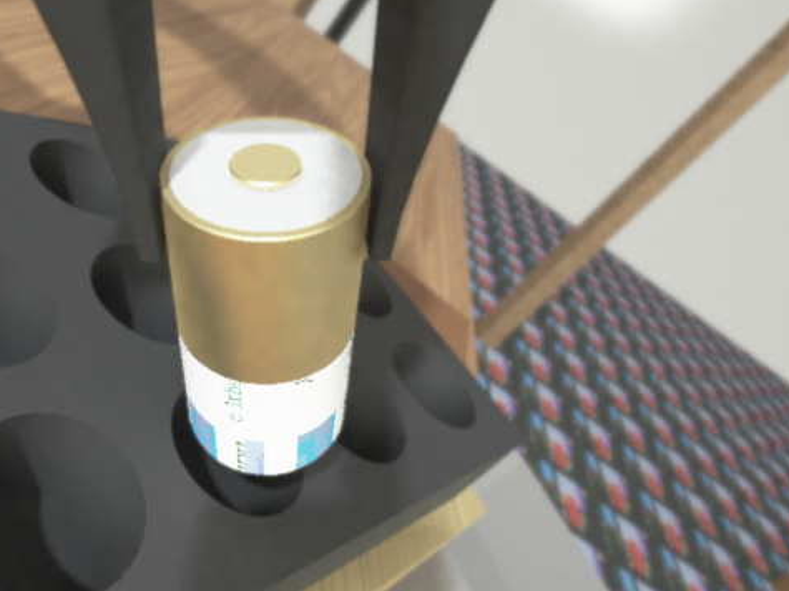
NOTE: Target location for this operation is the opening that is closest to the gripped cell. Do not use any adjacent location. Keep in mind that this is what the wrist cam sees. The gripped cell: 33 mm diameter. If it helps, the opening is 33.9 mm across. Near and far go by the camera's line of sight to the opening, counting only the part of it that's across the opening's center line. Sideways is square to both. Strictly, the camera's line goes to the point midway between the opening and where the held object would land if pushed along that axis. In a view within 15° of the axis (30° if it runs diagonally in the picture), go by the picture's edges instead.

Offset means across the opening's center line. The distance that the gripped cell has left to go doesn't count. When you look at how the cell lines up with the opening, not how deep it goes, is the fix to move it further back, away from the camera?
No
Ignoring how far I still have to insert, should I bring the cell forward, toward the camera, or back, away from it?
I should bring it forward.
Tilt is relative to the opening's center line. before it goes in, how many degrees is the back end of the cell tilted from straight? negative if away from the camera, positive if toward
+24.5°
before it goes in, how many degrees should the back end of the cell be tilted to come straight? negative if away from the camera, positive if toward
-24.5°
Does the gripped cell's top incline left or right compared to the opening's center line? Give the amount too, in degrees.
Left, 22.9°
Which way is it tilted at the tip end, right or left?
right
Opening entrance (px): (240, 442)
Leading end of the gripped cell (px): (266, 403)
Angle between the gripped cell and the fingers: 0.0°
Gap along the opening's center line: 11.2 mm
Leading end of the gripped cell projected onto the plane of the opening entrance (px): (240, 433)
